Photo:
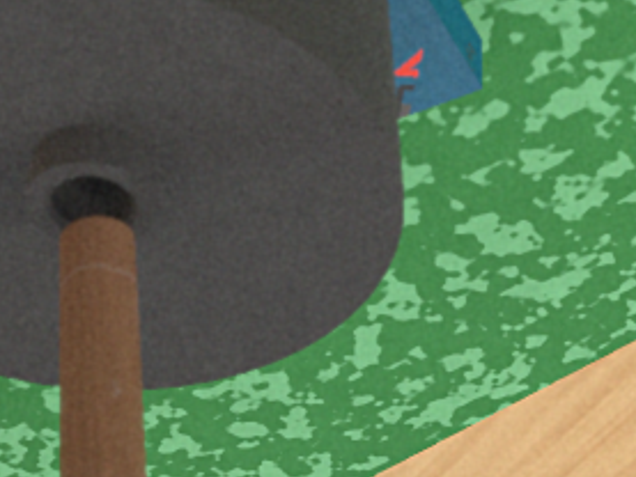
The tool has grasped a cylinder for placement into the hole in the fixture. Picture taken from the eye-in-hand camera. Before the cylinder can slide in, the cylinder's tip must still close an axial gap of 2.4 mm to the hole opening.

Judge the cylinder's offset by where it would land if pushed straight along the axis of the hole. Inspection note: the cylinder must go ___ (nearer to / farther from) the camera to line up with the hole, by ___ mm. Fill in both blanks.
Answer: Nearer to, 2.7 mm
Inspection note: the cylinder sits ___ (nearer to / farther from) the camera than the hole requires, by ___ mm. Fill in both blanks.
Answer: Farther from, 2.7 mm
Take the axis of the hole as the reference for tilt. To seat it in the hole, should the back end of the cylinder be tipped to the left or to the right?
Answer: left
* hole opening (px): (91, 206)
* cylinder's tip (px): (97, 240)
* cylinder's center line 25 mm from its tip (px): (102, 447)
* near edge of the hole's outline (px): (94, 179)
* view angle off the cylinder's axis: 51.1 degrees
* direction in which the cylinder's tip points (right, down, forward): [-0.09, -0.74, 0.67]
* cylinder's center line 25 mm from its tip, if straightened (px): (72, 447)
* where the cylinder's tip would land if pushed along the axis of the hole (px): (99, 223)
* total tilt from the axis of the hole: 6.3 degrees
